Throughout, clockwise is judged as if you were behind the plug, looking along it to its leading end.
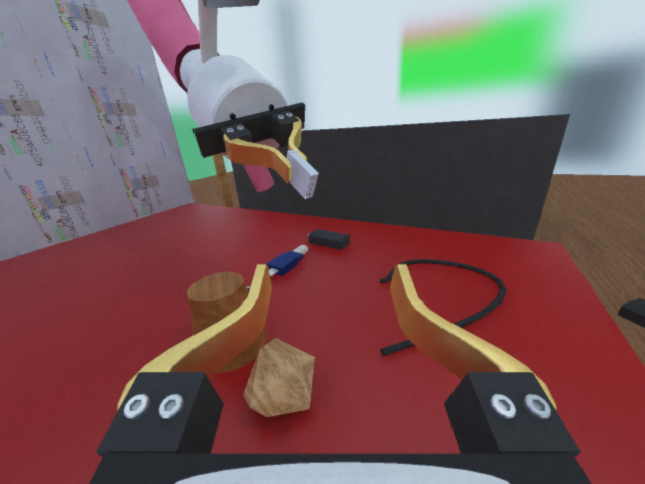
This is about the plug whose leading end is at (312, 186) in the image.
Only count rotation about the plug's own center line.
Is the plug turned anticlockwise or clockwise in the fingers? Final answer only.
anticlockwise
